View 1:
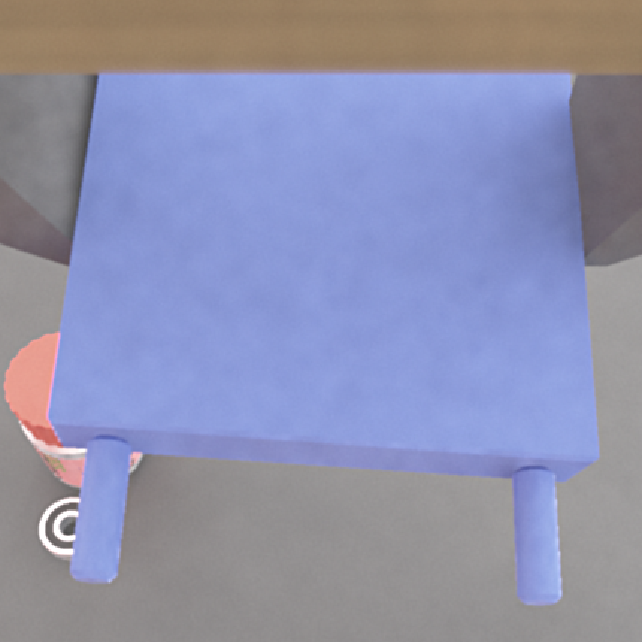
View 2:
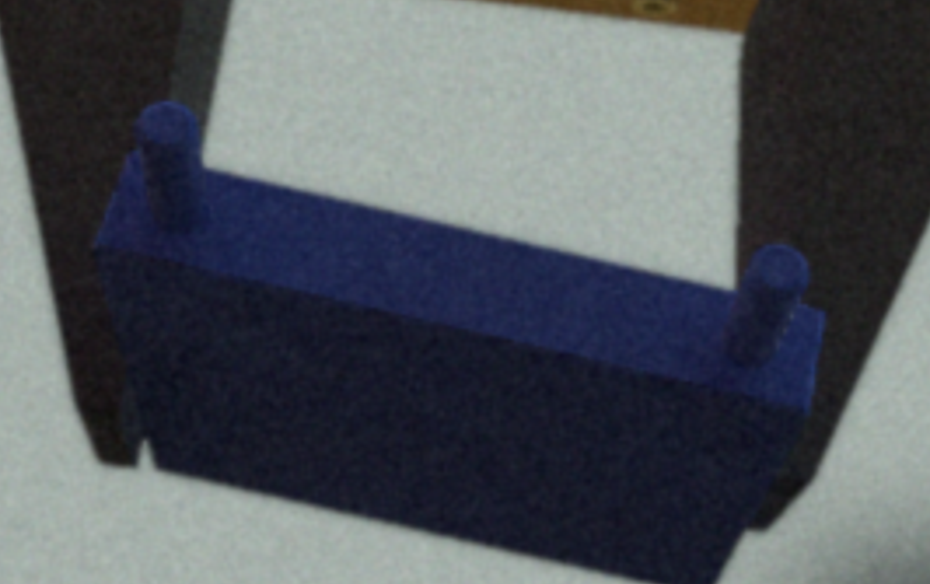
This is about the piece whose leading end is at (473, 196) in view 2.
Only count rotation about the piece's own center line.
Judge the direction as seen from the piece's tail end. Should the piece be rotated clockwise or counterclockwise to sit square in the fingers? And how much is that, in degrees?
8 degrees clockwise
